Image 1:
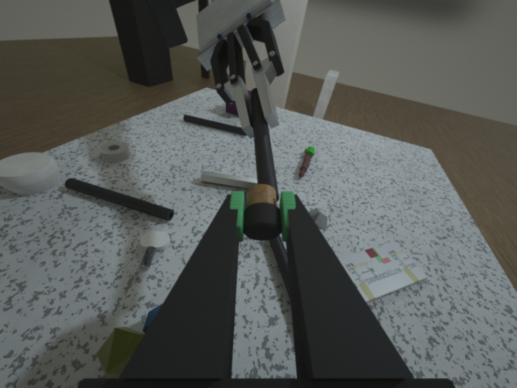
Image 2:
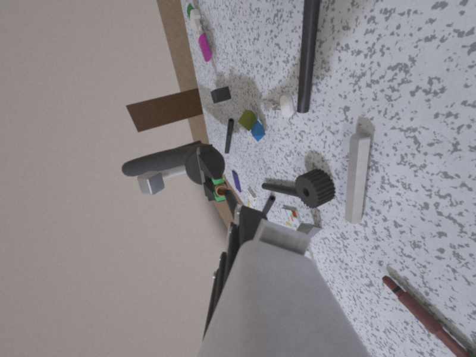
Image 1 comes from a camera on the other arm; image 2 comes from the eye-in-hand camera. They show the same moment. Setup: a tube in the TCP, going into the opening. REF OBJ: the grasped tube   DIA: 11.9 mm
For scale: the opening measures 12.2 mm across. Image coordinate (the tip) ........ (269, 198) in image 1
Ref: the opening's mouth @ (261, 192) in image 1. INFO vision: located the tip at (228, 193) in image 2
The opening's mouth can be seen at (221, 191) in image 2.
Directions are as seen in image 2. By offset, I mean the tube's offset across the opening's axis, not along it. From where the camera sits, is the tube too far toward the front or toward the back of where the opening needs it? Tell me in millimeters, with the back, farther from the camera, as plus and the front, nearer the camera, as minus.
+6 mm
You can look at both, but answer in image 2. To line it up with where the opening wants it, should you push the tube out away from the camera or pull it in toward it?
Pull in
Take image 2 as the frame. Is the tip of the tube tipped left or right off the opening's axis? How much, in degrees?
1.3 deg left
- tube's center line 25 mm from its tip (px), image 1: (265, 167)
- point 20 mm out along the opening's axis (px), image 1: (260, 165)
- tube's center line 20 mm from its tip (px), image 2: (231, 199)
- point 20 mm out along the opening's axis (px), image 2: (223, 197)
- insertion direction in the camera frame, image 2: [-0.19, -0.32, 0.93]
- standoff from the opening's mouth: 1 mm
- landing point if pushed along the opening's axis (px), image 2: (228, 193)
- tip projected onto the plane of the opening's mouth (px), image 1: (269, 200)
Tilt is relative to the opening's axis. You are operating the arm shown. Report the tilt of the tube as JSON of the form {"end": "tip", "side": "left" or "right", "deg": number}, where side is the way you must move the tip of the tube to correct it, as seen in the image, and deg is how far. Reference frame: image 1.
{"end": "tip", "side": "left", "deg": 2.4}
